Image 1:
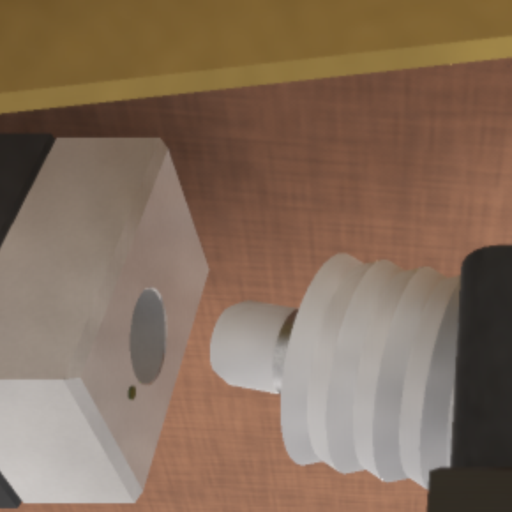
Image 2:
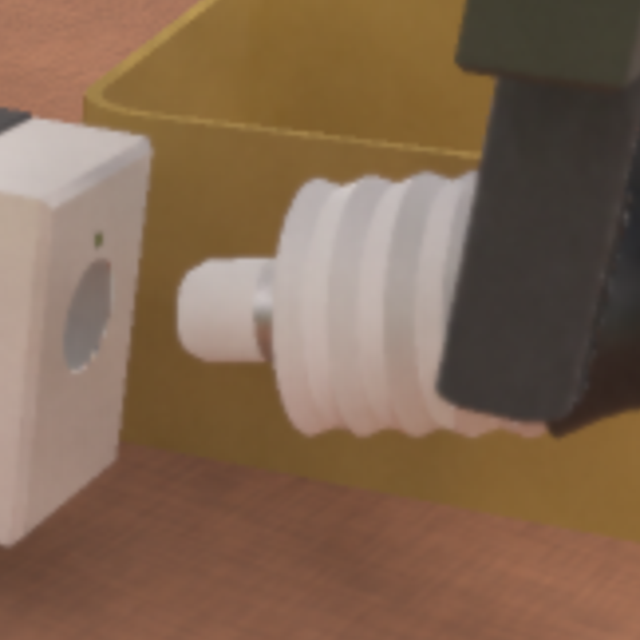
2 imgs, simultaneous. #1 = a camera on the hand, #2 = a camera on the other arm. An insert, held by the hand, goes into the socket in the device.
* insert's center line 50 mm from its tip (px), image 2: (615, 301)
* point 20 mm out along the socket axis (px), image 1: (280, 336)

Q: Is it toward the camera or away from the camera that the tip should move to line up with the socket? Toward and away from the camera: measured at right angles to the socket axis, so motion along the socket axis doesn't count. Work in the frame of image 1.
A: away

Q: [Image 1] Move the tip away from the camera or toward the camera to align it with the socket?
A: away
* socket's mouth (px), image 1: (149, 336)
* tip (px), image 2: (192, 311)
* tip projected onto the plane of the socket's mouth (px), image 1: (140, 339)

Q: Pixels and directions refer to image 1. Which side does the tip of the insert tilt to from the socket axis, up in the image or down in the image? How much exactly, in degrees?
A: up, 9 deg
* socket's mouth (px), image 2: (89, 315)

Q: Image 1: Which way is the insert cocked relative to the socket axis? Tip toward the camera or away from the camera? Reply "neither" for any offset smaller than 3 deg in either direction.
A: away

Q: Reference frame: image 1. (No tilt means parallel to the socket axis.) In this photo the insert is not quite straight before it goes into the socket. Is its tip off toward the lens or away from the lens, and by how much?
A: Away from the lens, 9°
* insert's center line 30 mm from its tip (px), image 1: (419, 374)
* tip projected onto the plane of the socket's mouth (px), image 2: (99, 291)
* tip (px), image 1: (227, 339)
